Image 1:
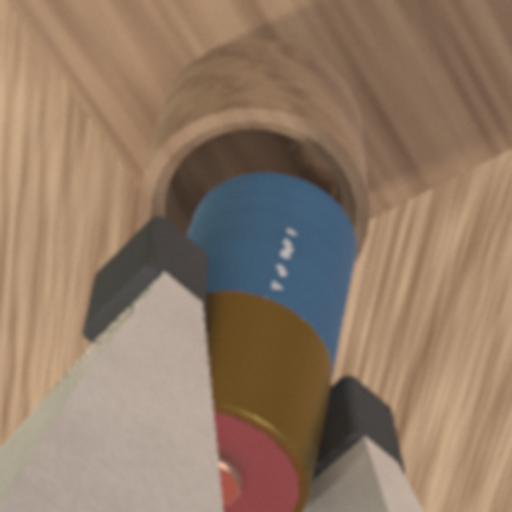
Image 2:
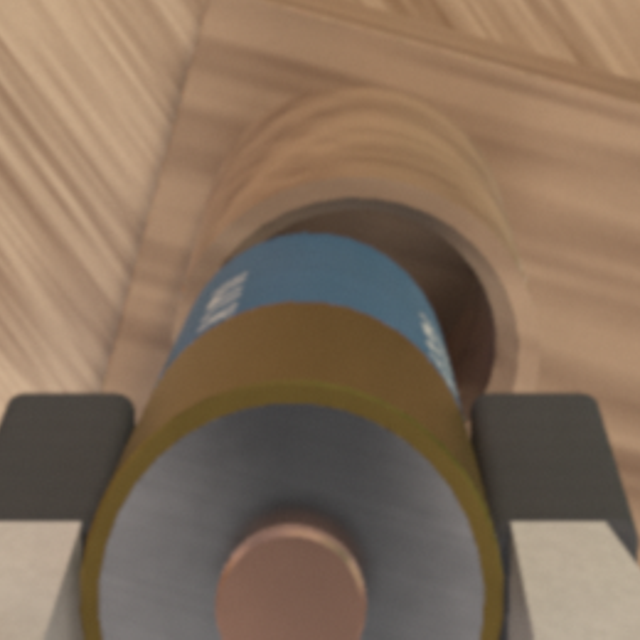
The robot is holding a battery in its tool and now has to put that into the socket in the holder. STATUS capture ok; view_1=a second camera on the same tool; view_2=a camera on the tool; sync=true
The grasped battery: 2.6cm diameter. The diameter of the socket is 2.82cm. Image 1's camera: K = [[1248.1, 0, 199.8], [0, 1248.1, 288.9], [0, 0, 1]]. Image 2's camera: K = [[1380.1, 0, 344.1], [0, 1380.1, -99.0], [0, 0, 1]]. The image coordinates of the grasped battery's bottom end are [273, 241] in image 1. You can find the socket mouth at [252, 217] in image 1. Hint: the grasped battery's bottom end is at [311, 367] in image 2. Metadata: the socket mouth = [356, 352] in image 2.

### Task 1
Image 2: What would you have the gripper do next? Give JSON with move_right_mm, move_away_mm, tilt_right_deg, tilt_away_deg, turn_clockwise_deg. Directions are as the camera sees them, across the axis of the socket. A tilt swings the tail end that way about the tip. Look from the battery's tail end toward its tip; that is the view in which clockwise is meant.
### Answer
{"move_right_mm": 4.4, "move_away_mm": -0.3, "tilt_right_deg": 0, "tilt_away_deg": 12, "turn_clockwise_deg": 0}
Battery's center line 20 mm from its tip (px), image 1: [250, 323]
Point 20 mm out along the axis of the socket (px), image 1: [247, 280]
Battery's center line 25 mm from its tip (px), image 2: [303, 456]
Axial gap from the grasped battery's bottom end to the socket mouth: 2.6 mm
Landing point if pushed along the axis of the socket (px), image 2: [311, 354]
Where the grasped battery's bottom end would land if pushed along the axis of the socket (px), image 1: [274, 233]
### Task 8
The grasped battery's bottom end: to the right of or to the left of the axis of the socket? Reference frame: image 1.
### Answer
Right
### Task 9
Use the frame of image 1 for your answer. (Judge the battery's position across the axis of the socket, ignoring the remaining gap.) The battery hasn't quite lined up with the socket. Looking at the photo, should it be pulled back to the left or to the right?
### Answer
It should be pulled back to the left.
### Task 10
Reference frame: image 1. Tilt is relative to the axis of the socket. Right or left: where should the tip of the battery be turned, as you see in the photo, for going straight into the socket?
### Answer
left
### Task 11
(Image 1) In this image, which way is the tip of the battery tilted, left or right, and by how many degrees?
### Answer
Right, 8 degrees
